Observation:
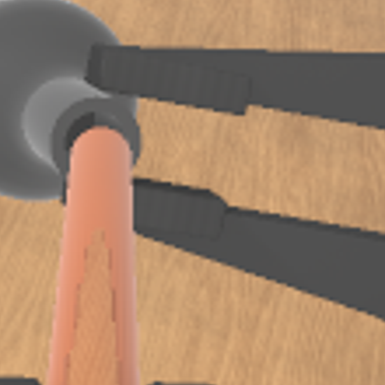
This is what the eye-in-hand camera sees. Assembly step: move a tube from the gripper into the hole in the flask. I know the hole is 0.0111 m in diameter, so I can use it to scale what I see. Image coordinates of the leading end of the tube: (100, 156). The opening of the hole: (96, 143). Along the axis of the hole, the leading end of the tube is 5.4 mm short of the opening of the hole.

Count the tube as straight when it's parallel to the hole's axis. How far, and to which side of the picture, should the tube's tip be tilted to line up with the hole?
11° to the left
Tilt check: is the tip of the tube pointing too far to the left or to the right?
right
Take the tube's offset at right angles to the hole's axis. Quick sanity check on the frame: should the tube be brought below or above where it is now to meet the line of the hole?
Above
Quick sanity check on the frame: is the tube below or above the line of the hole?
Below
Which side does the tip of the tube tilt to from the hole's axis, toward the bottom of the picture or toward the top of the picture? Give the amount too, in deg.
4 degrees up
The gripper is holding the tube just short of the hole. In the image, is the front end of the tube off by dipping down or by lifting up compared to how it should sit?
up
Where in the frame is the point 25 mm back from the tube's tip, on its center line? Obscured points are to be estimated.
(99, 190)
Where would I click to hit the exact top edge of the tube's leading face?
(101, 127)
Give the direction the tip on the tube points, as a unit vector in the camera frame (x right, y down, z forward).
[0.03, -0.16, 0.99]
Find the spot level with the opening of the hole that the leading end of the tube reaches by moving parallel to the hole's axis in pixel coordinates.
(94, 152)
